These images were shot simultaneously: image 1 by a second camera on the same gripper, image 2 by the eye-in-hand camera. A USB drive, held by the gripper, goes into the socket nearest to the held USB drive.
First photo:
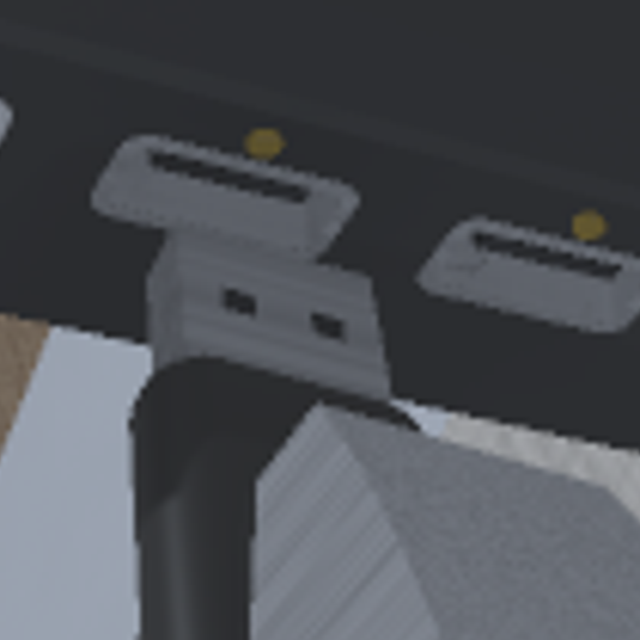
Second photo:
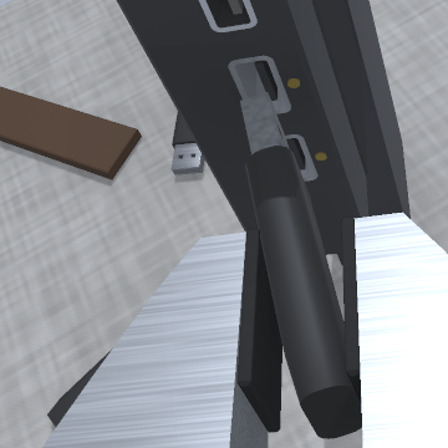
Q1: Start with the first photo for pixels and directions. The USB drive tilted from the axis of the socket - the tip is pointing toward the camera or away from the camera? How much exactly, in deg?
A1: 13° away
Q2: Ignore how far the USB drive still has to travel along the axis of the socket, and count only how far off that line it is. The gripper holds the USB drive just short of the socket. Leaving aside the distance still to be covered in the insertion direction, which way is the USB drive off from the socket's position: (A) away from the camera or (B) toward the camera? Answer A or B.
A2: A
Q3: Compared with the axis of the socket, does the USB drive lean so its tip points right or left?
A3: left
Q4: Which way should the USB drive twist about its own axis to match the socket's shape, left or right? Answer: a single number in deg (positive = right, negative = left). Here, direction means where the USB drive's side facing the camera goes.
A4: 0
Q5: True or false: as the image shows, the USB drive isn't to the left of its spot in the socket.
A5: True
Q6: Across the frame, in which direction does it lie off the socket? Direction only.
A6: right
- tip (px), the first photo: (258, 277)
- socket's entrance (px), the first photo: (225, 199)
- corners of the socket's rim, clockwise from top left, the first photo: (139, 145), (345, 196), (306, 250), (105, 202)
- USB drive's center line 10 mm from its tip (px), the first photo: (274, 399)
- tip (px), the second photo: (263, 120)
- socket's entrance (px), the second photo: (260, 87)
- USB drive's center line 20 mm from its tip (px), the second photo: (288, 222)
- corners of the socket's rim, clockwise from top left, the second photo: (233, 64), (266, 59), (286, 108), (255, 113)
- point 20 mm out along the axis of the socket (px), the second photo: (257, 195)
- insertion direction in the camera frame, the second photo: [-0.02, -0.75, 0.66]
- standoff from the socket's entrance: 5 mm
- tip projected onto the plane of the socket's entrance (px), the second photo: (264, 93)
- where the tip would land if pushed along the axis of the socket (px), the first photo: (253, 204)
